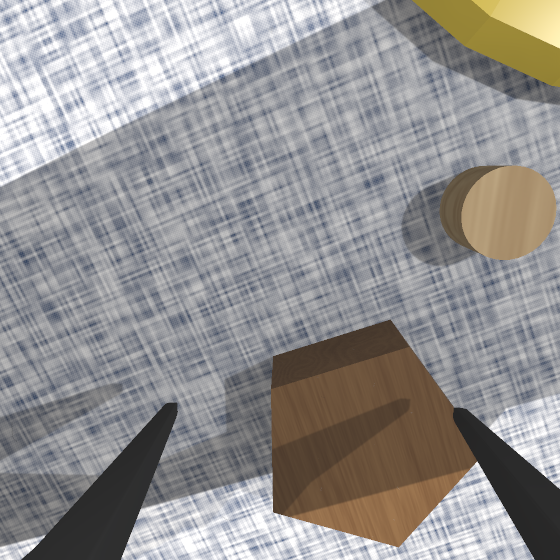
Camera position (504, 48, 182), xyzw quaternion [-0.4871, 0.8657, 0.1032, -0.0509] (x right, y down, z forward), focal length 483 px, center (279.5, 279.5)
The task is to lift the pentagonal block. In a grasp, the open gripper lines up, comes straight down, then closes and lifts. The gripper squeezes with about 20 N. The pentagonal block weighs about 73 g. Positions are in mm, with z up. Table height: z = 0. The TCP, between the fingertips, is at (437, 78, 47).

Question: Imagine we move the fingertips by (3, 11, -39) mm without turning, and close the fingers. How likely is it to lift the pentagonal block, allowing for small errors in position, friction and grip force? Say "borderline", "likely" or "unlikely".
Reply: unlikely
